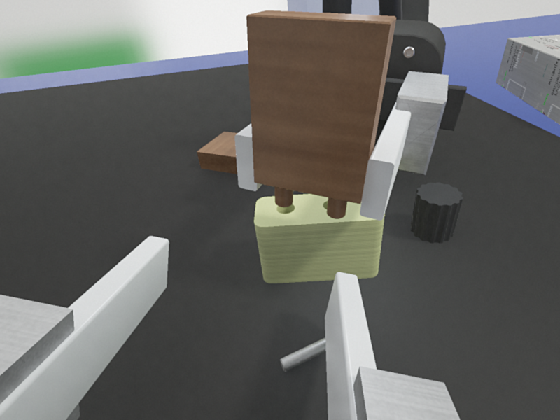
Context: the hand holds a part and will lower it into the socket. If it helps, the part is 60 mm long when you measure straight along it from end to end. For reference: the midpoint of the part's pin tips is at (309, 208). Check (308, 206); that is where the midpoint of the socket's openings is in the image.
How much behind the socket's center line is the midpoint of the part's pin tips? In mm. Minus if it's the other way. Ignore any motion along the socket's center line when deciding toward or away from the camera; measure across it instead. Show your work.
Tip at (309, 208), socket at (308, 206)
Gap along the axis ≈ 10.9 mm
Pushed straight in, it lands at (310, 232)
Its miss has a component of 25.8 px toward the viewer
Scale that way ≈ 1.54 px/mm
Offset = 25.8 / 1.54 = 16.8 mm
So: -16.8
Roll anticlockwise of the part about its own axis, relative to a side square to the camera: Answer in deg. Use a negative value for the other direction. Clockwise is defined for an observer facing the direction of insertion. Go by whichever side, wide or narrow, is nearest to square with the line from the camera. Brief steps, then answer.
Across its tip, its midline runs from (275, 201) to (345, 216)
Square to the camera, that would run from (273, 206) to (345, 210)
So it's rolled about 15° clockwise
So: -15
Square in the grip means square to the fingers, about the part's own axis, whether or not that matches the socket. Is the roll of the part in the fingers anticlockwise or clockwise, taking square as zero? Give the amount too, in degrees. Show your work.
Across its tip, its midline runs from (275, 201) to (345, 216)
Square in the fingers, that would run from (276, 200) to (344, 217)
So it's rolled about 2° anticlockwise
So: 2° anticlockwise
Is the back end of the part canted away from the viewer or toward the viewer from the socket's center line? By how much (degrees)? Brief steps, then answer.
Tip at (309, 208)
50 mm back along its center line: (318, 56)
If it were straight, that would be at (302, 57)
The difference has a component of 0.3 px away from the viewer
At about 0.81 px/mm, that's 0.3 / 0.81 = 0.4 mm
Its back end leans asin(0.4 / 50) = 0° that way
So: 0°
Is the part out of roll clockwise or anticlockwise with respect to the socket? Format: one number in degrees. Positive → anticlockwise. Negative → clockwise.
-21
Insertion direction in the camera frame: [0.08, 0.81, 0.58]
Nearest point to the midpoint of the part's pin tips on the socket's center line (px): (307, 184)
